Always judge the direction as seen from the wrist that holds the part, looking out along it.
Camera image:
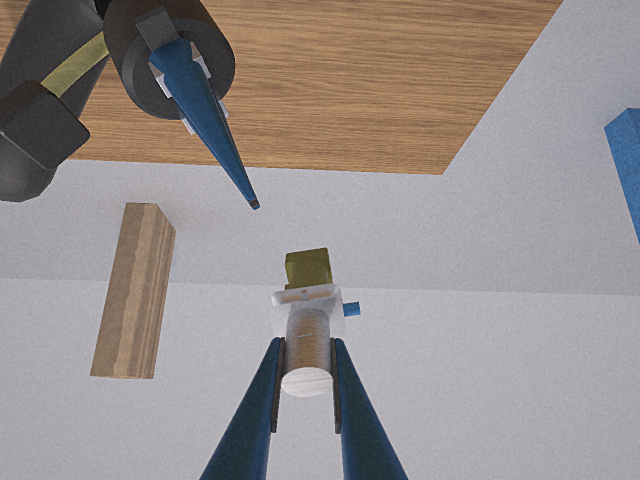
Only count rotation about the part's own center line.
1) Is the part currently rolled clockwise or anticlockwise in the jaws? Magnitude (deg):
11 deg anticlockwise
